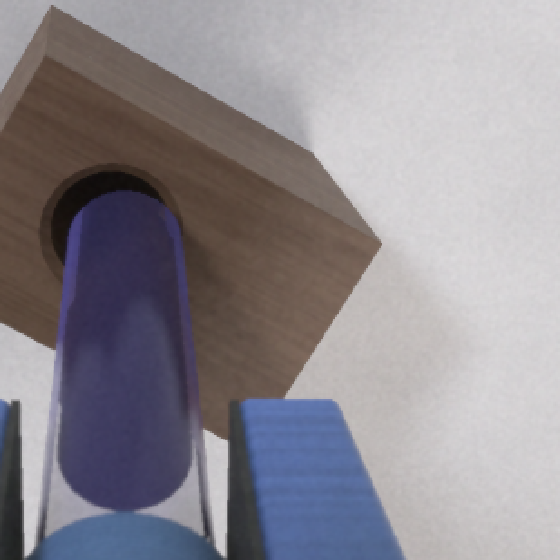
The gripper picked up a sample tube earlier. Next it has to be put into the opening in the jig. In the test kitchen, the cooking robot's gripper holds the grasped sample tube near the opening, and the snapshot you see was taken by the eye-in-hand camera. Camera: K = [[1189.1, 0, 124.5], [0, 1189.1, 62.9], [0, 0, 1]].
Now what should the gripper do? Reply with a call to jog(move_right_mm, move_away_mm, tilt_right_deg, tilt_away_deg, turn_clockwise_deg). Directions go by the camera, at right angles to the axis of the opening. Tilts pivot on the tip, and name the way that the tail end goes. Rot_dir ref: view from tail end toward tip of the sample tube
jog(-1.4, -0.7, 3, -5, 0)
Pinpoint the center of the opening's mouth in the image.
(111, 233)
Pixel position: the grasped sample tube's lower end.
(125, 240)
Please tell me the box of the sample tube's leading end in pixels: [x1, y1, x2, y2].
[73, 192, 176, 286]
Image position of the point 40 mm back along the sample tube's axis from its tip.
(125, 468)
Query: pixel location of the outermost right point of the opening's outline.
(171, 225)
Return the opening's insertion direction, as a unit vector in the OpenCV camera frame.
[-0.04, -0.19, 0.98]
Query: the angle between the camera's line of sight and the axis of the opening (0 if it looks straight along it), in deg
19 degrees
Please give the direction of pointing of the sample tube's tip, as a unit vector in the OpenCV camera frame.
[0.00, -0.28, 0.96]
